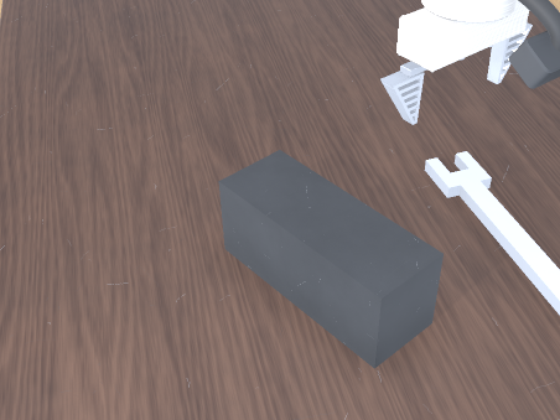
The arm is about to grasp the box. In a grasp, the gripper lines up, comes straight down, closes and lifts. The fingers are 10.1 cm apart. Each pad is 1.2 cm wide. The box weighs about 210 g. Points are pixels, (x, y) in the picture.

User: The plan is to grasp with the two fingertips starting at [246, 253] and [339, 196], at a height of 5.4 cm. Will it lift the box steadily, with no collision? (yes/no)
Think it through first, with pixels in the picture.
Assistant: Way in: clear.
The fingers overlap it by 2.0 cm from their tips.
Width at the pads: 6.5 cm
Once gripped, the pads press on it head-on.
Weight: about 210 g
Center of mass: [323, 251], 2.5 cm horizontally from the middle of where it's gripped
The pads can hold that.
Answer: yes
